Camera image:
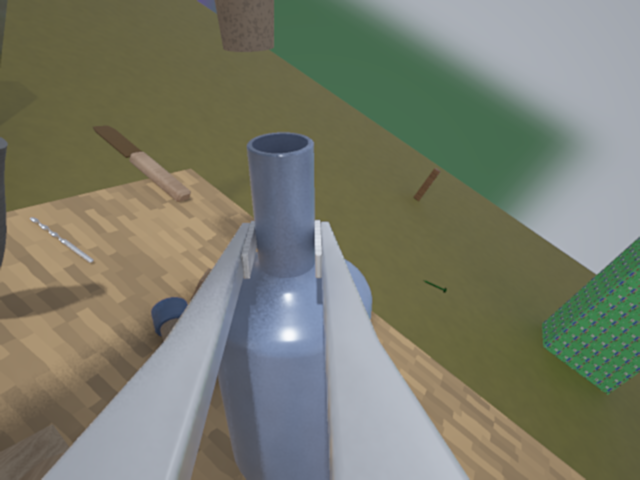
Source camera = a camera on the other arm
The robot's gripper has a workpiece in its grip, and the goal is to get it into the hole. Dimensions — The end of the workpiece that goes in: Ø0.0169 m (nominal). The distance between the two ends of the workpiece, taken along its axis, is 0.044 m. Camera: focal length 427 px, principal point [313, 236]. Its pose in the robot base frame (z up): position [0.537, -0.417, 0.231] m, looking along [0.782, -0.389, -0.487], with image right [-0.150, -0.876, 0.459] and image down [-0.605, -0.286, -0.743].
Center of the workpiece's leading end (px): [248, 47]
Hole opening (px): [280, 143]
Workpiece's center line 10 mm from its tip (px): [245, 6]
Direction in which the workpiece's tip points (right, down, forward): [0.01, 0.85, 0.53]
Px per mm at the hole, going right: 3.3
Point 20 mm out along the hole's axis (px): [276, 74]
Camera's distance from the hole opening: 13.4 cm
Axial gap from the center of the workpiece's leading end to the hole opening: 26.7 mm
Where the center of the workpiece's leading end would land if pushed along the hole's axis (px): [256, 140]
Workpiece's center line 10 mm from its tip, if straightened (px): [245, 6]
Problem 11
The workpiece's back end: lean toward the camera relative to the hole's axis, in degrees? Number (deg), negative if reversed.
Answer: 0
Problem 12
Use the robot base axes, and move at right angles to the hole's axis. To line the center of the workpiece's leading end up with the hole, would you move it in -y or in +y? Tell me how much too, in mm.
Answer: -y, 6.0 mm
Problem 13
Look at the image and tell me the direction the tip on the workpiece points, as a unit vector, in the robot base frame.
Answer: [-0.10, -0.46, -0.88]
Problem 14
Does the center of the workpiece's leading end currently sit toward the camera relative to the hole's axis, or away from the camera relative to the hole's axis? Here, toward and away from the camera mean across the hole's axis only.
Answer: Away
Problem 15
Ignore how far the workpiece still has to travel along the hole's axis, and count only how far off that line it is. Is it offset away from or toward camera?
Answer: Away
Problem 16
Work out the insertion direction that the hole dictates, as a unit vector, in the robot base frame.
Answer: [-0.10, -0.46, -0.88]
